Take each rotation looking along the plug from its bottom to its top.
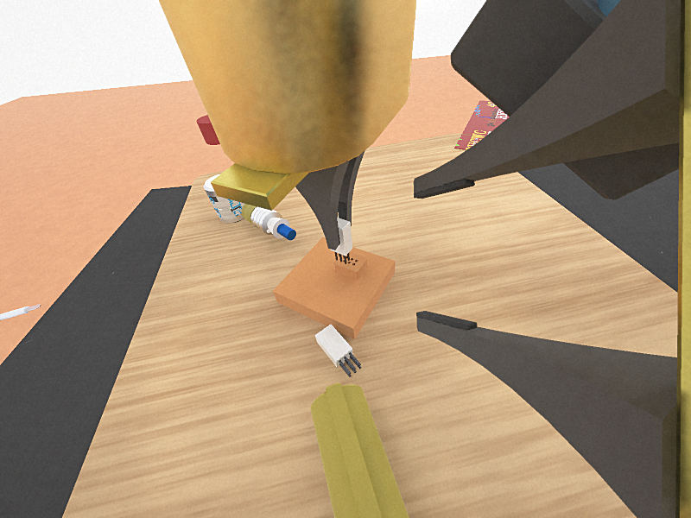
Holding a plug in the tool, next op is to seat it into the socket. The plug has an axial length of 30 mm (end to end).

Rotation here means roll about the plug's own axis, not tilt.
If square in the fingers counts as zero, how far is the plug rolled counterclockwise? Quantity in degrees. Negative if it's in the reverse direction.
8.1
